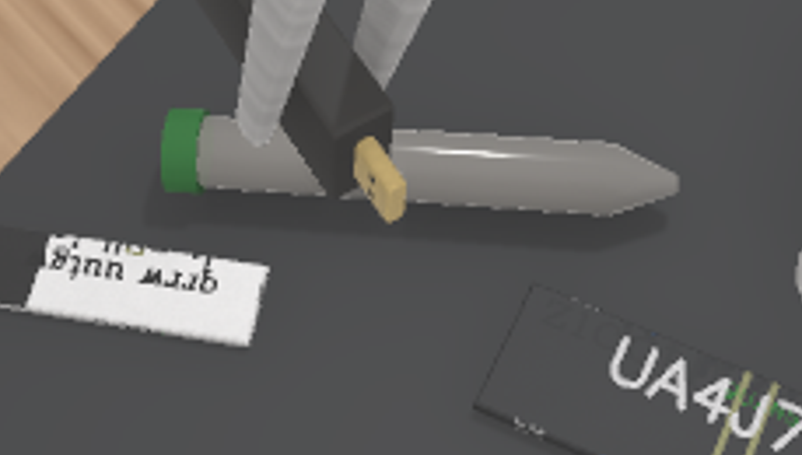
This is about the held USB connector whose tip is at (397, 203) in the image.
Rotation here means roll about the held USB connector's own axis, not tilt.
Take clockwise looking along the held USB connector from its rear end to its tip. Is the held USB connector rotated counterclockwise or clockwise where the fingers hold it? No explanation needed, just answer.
clockwise
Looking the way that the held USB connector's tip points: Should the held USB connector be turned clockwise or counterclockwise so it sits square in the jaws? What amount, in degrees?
counterclockwise, 17 degrees
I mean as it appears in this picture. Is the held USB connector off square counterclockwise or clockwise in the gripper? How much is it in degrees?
counterclockwise, 17 degrees
